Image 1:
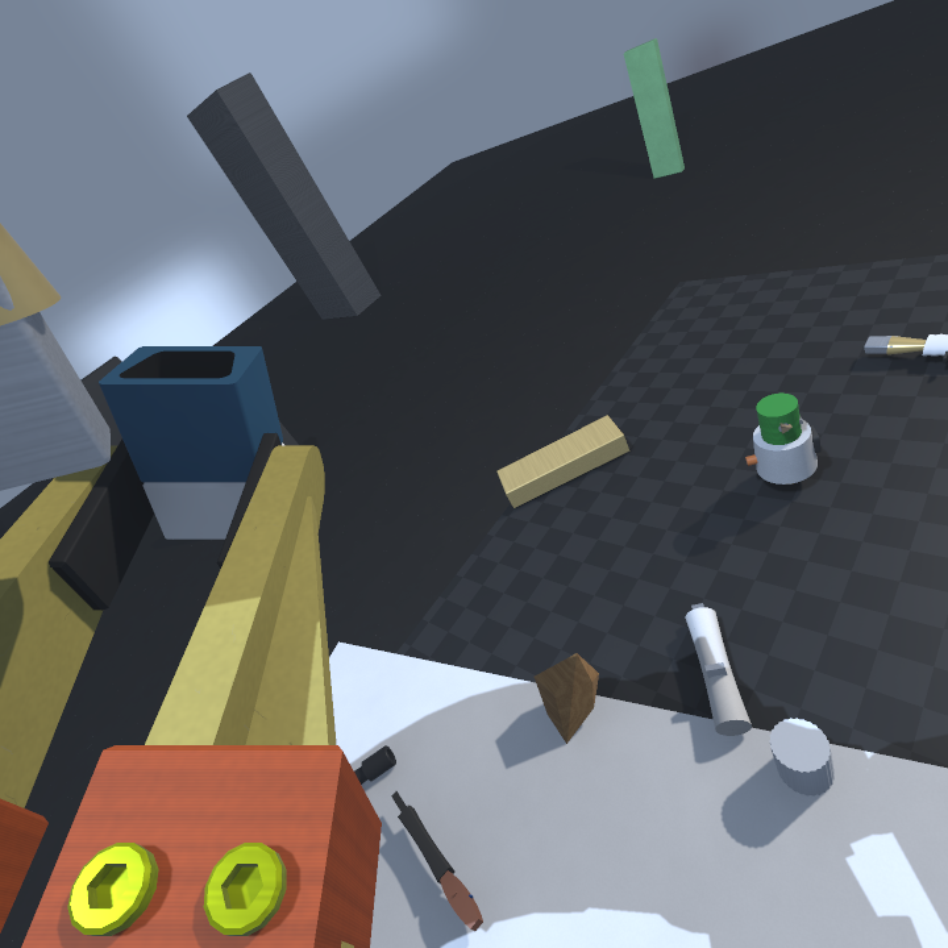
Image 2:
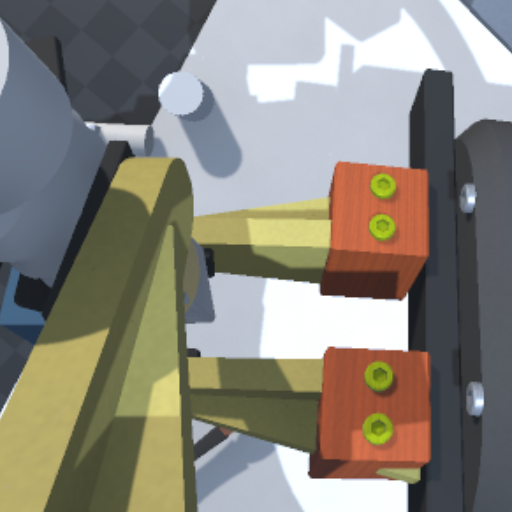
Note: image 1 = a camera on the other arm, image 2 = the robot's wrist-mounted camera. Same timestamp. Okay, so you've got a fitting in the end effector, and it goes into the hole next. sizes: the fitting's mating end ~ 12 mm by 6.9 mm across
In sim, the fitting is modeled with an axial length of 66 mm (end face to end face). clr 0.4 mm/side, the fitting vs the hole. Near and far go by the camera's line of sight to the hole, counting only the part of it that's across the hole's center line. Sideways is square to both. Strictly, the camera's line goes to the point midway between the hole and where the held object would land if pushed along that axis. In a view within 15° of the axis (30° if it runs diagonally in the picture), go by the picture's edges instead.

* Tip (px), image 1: (50, 461)
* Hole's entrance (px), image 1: (184, 363)
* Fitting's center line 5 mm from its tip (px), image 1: (15, 412)
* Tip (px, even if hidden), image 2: (187, 289)
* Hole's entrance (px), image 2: (45, 274)
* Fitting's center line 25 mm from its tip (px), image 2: (126, 243)
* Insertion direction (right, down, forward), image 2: [-0.01, 0.45, 0.89]
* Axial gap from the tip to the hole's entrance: 0.8 mm
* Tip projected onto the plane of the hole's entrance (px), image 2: (188, 290)
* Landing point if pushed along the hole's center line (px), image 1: (54, 468)
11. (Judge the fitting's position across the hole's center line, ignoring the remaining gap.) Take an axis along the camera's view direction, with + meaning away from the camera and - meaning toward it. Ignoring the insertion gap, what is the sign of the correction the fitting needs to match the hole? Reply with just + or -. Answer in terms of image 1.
+
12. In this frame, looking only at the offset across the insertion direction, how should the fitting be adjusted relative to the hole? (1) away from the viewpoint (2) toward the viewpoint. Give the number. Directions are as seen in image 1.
1
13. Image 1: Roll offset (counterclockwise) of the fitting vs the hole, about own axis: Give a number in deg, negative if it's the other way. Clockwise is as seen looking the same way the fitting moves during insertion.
15
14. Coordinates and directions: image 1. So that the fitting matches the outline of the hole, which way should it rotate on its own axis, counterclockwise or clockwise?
Clockwise
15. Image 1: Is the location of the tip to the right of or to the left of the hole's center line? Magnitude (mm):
Left, 14.6 mm
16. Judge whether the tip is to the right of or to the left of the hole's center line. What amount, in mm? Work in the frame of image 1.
Left, 14.6 mm
